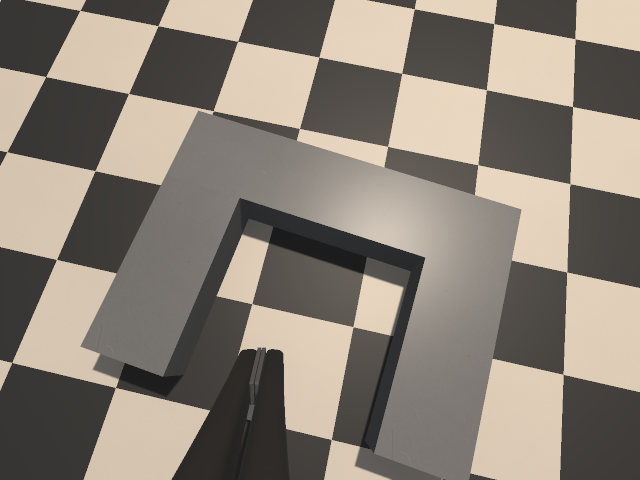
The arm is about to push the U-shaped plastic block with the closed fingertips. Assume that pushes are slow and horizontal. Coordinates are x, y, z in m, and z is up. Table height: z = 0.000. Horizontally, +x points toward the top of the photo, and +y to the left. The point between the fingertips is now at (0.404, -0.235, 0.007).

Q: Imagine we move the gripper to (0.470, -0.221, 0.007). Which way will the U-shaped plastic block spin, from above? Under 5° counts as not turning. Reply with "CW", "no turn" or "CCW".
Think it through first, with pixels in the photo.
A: The push goes from (262, 357) to (233, 178).
In the photo, it goes mostly up.
The center of mass is at (322, 258).
The push's line passes left of the center of mass.
Pushing up, left of the center of mass, turns it clockwise.
Answer: CW
